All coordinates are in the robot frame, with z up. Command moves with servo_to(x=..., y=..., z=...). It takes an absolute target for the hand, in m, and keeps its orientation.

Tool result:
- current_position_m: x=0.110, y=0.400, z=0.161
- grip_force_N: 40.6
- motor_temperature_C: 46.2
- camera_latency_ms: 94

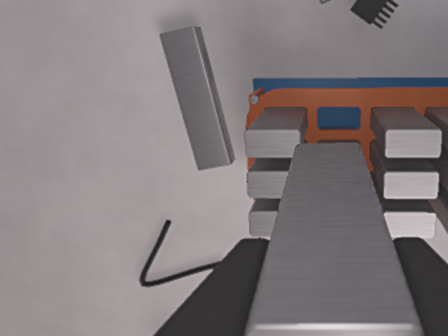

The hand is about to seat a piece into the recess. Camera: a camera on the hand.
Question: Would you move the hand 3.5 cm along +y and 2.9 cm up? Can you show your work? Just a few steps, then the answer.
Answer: Now at x=0.110, y=0.400, z=0.161
Move by x=0.000, y=0.035, z=0.029
x: 0.110 + 0.000 = 0.110
y: 0.400 + 0.035 = 0.435
z: 0.161 + 0.029 = 0.190
Answer: servo_to(x=0.110, y=0.435, z=0.190)
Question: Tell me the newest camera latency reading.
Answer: 94 ms
